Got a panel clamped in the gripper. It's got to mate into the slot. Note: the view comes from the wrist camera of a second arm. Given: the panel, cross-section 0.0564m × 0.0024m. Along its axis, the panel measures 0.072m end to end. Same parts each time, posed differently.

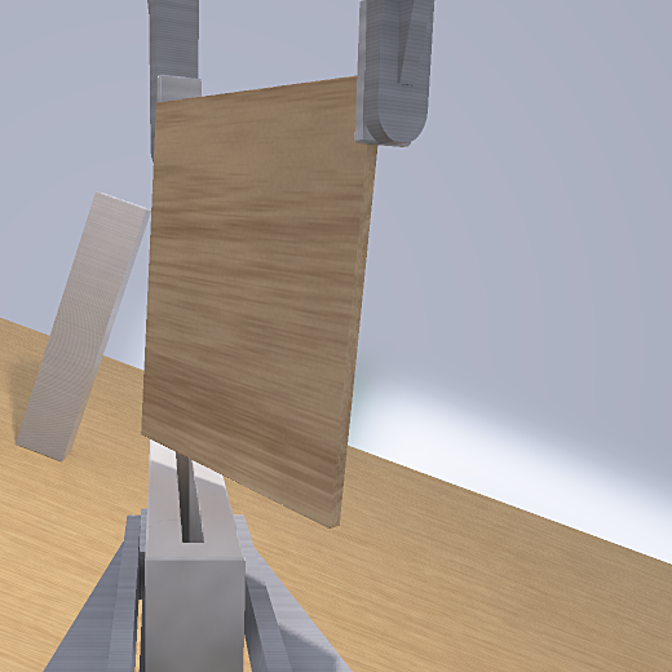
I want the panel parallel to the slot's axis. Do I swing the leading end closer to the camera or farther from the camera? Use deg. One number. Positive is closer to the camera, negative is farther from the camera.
+3

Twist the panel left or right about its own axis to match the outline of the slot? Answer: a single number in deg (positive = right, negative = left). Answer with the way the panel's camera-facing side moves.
-35

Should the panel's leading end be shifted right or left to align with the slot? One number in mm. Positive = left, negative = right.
+8

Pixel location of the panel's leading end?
(225, 473)

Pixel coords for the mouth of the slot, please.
(186, 484)

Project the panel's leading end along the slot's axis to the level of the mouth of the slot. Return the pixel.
(225, 483)

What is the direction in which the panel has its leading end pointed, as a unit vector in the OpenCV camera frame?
[-0.05, 0.98, 0.19]

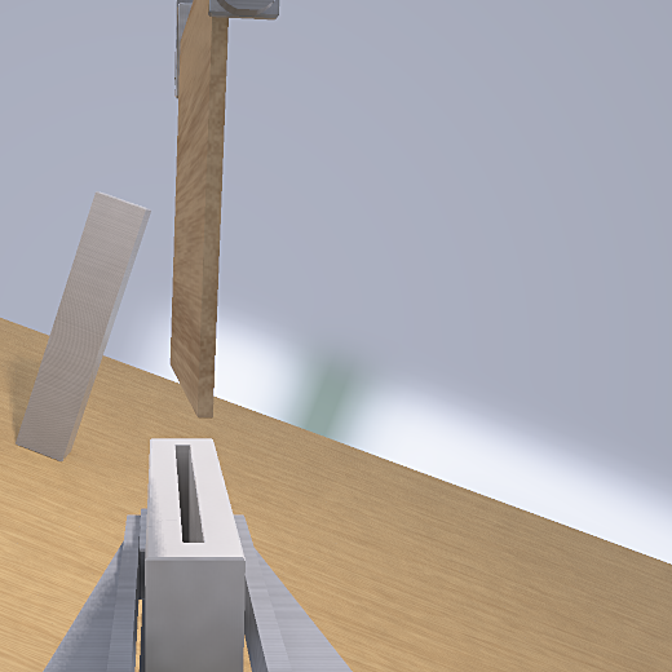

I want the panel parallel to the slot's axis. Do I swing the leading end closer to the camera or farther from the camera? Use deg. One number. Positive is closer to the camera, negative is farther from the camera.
-1

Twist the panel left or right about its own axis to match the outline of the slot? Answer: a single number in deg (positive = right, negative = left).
-3

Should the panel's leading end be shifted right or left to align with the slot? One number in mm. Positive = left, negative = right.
0

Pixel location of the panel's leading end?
(187, 387)

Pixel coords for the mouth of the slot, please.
(186, 484)

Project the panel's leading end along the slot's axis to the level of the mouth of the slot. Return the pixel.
(186, 483)

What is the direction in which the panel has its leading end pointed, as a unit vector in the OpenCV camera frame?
[-0.03, 0.99, 0.12]

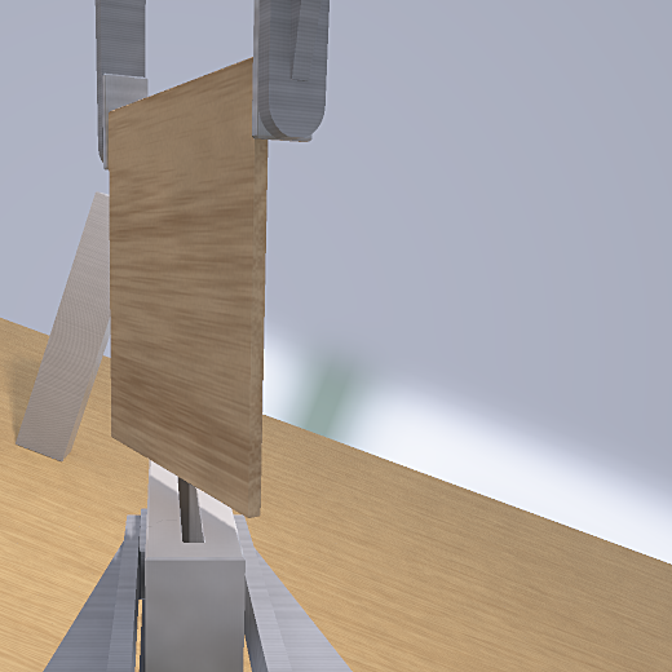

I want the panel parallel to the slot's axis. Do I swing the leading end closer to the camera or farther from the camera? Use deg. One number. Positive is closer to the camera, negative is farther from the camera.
0

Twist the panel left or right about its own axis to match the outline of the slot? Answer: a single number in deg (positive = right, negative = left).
-27

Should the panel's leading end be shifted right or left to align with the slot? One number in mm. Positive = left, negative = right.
-3

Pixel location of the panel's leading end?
(173, 470)

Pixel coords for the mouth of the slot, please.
(186, 484)

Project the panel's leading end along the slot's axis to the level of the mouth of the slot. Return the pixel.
(173, 484)

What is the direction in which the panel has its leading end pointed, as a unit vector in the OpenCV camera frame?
[0.00, 0.99, 0.14]

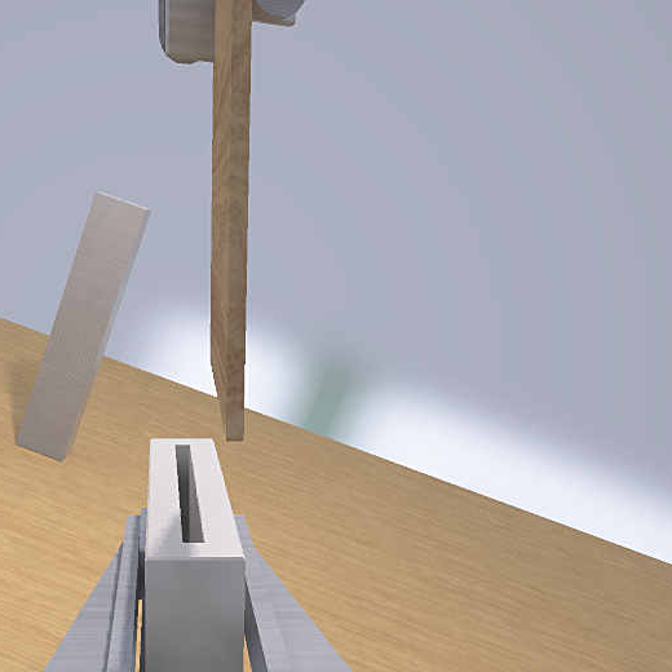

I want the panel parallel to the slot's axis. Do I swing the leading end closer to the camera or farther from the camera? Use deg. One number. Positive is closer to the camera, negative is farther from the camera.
+2

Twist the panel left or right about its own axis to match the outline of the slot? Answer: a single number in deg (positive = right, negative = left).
+2

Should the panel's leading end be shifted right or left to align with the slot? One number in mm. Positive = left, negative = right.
+7

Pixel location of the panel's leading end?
(223, 393)

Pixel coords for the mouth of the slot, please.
(186, 484)

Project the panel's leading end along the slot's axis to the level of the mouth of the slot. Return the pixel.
(221, 508)

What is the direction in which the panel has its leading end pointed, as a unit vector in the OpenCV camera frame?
[0.00, 0.98, 0.18]

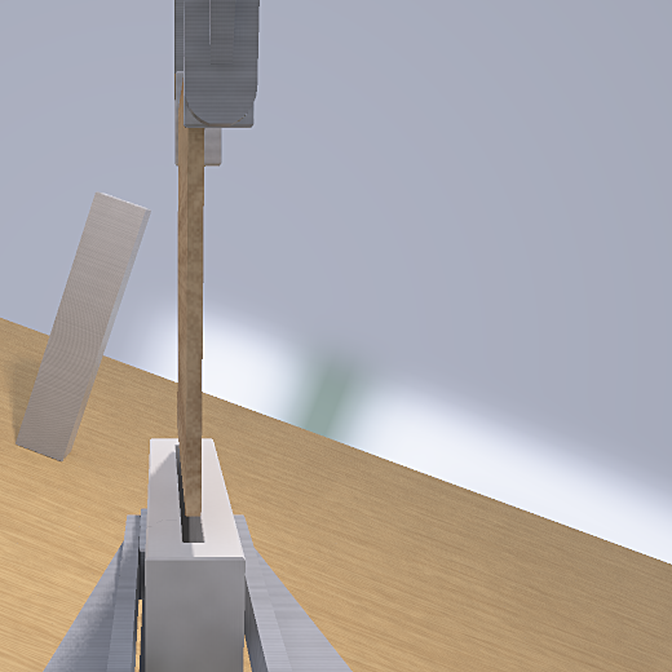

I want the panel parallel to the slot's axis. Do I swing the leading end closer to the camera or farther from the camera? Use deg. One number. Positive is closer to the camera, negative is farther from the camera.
0

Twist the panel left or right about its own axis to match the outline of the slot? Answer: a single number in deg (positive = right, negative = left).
0

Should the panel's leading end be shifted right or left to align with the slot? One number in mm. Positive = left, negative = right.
0

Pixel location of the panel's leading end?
(186, 464)

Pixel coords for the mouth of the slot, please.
(186, 484)

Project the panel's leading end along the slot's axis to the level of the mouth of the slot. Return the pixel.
(186, 484)

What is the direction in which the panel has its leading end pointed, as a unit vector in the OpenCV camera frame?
[0.00, 0.99, 0.14]

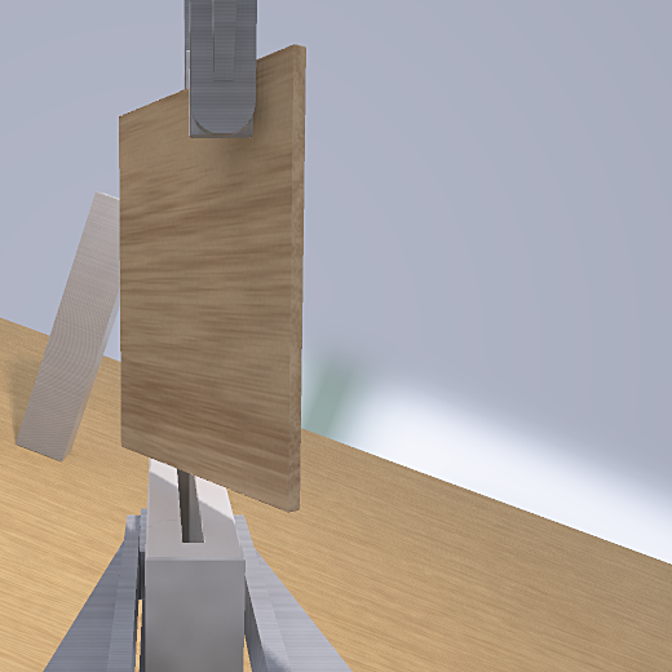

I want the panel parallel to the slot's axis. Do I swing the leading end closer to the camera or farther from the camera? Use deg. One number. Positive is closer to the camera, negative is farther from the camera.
-3

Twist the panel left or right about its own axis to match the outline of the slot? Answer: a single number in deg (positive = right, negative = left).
-31

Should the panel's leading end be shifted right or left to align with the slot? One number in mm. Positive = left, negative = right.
+2

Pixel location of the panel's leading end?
(195, 473)

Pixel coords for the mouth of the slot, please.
(186, 484)

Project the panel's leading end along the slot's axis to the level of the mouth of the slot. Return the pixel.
(195, 490)

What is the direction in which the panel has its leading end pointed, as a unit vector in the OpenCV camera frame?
[0.00, 1.00, 0.09]

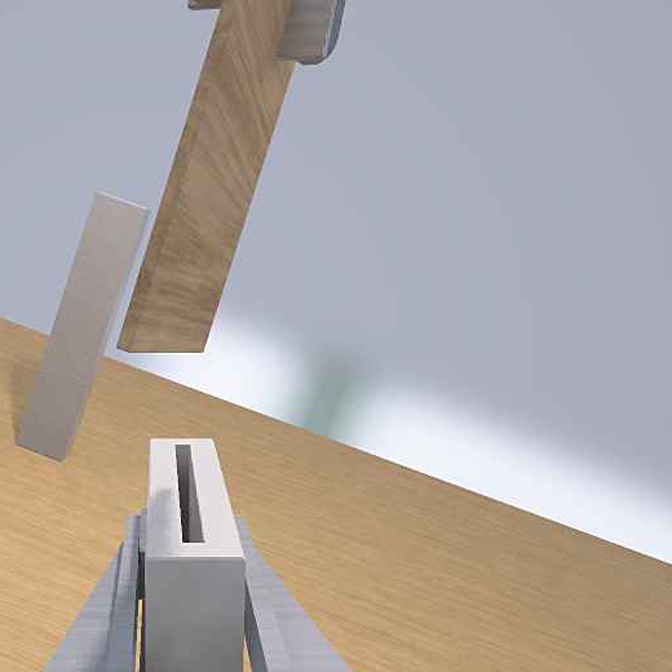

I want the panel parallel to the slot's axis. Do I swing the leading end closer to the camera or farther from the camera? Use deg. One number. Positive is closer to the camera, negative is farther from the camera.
-4

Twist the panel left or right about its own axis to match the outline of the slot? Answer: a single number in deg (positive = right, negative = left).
+16

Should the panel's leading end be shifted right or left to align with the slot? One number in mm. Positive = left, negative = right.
-4

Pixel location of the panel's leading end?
(167, 351)

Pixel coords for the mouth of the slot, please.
(186, 484)

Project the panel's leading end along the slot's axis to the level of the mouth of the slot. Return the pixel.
(167, 483)

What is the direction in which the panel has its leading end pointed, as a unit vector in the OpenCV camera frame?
[-0.30, 0.95, 0.07]

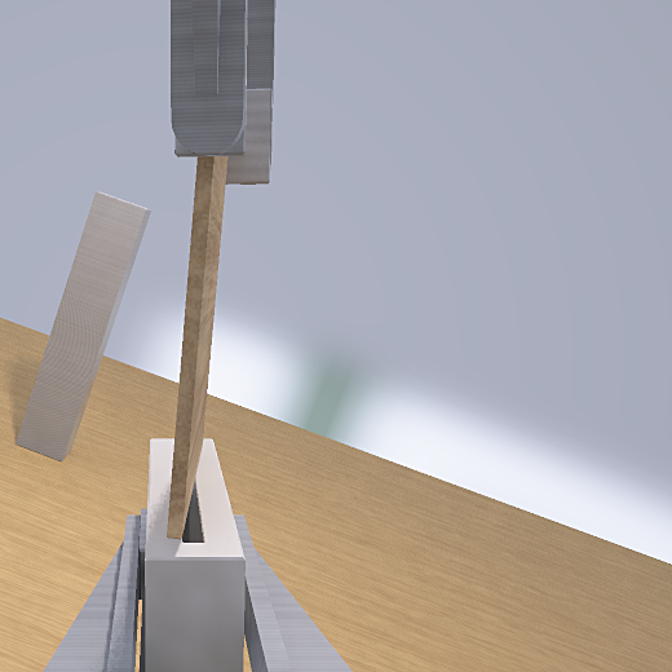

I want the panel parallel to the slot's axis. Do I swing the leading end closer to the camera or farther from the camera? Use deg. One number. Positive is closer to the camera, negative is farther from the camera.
+1

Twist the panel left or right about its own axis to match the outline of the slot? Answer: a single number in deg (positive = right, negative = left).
+7

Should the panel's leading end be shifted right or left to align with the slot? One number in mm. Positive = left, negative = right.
0

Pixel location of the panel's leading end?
(188, 482)

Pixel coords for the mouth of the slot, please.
(186, 484)

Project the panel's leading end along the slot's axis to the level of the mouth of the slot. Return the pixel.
(188, 483)

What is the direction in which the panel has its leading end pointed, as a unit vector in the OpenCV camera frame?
[-0.08, 0.98, 0.16]
